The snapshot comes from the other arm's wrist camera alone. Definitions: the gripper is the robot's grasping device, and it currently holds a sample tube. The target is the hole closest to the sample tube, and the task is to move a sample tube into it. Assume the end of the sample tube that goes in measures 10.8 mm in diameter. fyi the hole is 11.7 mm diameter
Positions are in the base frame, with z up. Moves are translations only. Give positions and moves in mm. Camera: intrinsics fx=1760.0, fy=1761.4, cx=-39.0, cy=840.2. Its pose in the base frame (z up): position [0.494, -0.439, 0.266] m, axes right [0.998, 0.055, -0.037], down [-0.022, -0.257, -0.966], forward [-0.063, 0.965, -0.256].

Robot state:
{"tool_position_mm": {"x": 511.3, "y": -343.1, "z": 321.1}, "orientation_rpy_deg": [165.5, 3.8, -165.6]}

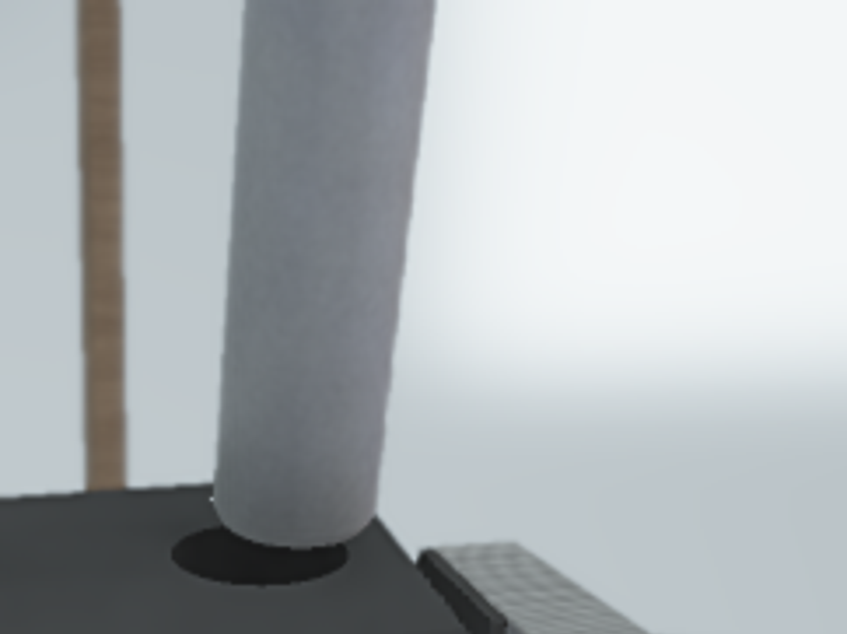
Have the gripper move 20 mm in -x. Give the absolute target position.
{"x": 491.3, "y": -343.1, "z": 321.1}

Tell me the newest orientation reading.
[165.5, 3.8, -165.6]
